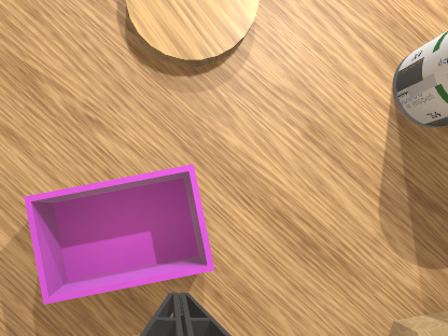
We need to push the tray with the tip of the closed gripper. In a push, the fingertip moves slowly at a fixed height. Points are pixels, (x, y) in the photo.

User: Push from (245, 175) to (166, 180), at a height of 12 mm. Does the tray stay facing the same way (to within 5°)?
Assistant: No

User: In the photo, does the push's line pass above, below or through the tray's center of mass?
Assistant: Above it

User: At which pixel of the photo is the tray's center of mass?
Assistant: (123, 230)

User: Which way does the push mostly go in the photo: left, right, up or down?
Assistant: left
